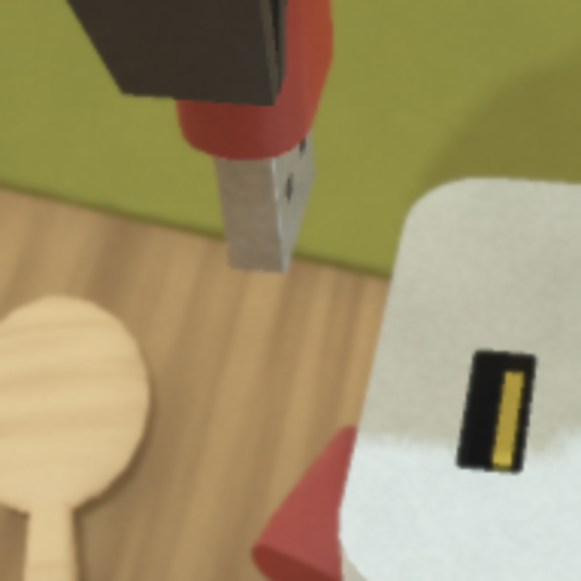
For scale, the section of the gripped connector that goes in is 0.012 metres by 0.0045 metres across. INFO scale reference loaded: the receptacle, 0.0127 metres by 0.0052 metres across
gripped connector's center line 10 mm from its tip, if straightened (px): (261, 115)
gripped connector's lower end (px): (273, 221)
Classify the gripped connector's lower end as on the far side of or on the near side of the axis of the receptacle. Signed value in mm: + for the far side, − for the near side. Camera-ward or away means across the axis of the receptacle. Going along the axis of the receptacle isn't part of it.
12.4
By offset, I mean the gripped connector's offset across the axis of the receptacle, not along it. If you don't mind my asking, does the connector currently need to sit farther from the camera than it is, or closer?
closer
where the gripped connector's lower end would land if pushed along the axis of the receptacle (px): (282, 305)
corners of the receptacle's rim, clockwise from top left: (474, 348), (538, 354), (522, 475), (454, 468)
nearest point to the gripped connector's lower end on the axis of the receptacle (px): (502, 326)
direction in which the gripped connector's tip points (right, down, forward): [0.04, 0.59, 0.80]
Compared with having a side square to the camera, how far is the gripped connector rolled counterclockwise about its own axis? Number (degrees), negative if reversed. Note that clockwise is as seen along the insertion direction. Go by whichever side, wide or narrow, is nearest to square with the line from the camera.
-16
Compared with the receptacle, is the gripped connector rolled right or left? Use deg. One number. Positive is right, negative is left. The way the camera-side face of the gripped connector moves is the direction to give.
0
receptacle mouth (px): (497, 409)
